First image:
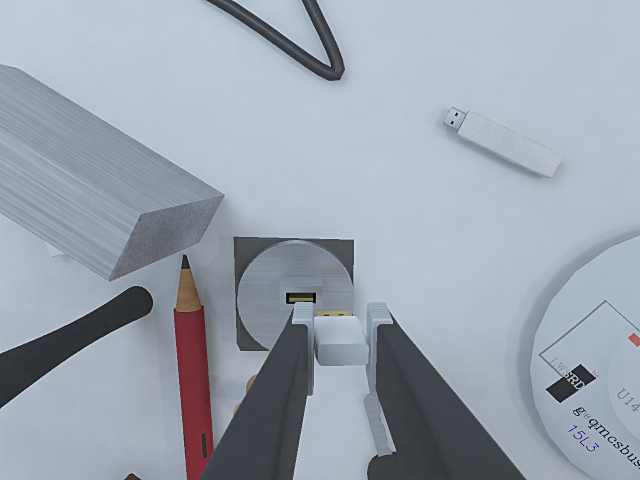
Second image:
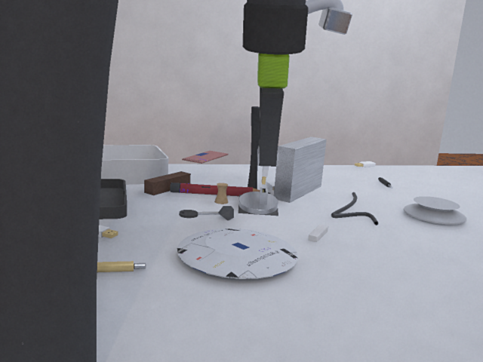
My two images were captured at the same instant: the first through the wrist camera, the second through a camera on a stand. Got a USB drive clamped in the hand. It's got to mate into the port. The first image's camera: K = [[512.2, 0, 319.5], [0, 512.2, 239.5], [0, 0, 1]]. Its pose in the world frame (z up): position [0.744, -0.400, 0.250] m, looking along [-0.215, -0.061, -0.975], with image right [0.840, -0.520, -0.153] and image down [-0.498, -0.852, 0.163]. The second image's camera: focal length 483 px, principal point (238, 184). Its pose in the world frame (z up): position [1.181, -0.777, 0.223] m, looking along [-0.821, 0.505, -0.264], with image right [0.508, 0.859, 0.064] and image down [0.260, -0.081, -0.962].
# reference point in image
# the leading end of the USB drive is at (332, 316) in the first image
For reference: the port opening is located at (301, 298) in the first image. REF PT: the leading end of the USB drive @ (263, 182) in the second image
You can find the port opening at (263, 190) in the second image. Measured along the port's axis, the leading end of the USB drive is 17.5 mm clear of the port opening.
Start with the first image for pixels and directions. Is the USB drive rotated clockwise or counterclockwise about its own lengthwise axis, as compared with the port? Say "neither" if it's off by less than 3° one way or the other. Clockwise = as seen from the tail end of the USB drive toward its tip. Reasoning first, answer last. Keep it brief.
Across its tip, its midline runs from (316, 317) to (348, 316)
Matched to the port, that would run from (316, 317) to (348, 316)
So it's rolled about 0°
So: neither
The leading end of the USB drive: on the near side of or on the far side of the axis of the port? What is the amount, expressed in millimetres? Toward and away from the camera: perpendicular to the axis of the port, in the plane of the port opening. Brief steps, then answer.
The first image: tip at (332, 316), port at (301, 298)
The second image: tip at (263, 182), port at (263, 190)
Let g be the gap along the axis, d the offset away from the first image's camera, and s the offset to the right in the first image
s ≈ 11.9 mm
In the first image it looks 6.5 mm out along the axis: 0.28 g + 0.96 d - 0.1 s = 6.5
In the second image it looks 10.4 mm out along the axis: 0.9 g - 0.05 d - 0.44 s = 10.4
Solving: g = 17.5 mm, d = 2.9 mm
So: 2.9 mm to the far side
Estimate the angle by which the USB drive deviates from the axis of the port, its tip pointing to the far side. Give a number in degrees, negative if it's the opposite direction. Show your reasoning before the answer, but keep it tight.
Tip at (332, 316)
30 mm back along its center line: (339, 342)
If it were straight, that would be at (336, 346)
The difference has a component of 3.8 px to the near side
At about 2.97 px/mm, that's 3.8 / 2.97 = 1.3 mm
Its tail end leans asin(1.3 / 30) = 2° that way, so its tip points to the far side
So: 2
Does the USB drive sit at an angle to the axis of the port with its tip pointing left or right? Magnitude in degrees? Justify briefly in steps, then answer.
Tip at (332, 316)
30 mm back along its center line: (339, 342)
If it were straight, that would be at (336, 346)
The difference has a component of 3.1 px right
At about 3.12 px/mm, that's 3.1 / 3.12 = 1.0 mm
Its tail end leans asin(1.0 / 30) = 2° that way, so its tip points left
So: 2° left
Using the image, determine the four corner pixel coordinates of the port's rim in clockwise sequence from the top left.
(285, 292), (316, 292), (316, 303), (286, 303)
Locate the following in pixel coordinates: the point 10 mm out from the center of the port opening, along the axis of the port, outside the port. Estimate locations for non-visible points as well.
(300, 305)
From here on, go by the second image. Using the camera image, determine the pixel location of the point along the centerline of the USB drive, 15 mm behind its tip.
(264, 171)
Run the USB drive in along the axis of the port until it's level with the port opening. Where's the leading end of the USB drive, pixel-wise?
(262, 194)
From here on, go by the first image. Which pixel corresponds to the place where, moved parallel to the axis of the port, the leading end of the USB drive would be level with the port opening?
(330, 303)
